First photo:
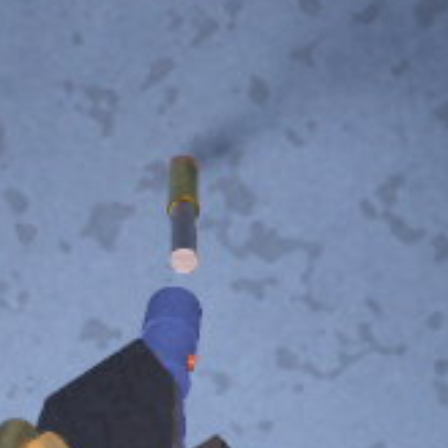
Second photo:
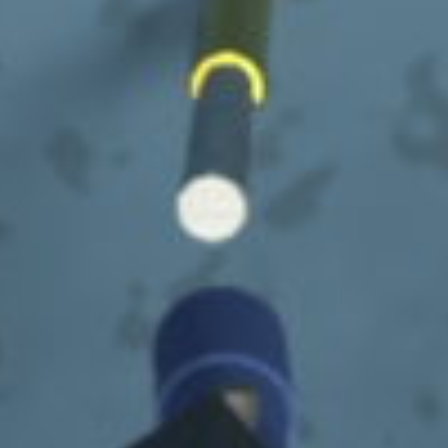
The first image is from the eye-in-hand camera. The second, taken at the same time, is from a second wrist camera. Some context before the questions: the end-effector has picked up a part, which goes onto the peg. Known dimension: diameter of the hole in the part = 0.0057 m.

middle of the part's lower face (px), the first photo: (174, 310)
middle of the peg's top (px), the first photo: (183, 260)
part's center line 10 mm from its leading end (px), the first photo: (169, 337)
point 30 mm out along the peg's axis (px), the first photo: (184, 327)
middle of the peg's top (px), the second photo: (211, 208)
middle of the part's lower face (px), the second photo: (219, 346)
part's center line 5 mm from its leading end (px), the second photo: (221, 375)
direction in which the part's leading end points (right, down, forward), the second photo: [-0.03, -0.33, 0.94]
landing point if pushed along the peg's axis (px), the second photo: (233, 214)
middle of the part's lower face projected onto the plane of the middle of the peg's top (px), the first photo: (174, 258)
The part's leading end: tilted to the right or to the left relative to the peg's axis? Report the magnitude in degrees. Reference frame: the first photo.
4° right
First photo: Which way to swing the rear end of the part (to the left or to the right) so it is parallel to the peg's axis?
right
